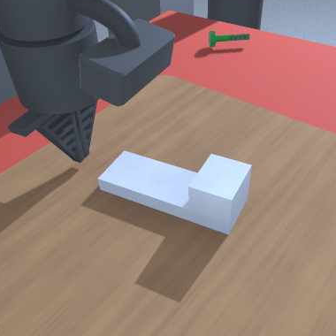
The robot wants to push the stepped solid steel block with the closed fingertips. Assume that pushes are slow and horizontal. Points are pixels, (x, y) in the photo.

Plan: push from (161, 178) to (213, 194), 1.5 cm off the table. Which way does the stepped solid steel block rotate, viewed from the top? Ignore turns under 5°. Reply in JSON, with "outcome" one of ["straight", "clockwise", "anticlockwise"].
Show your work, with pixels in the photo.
In the photo, it goes mostly right.
The center of mass is at (187, 188).
The push's line passes through the center of mass.
Pushing right, through the center of mass, slides it with almost no turn.
Answer: {"outcome": "straight"}
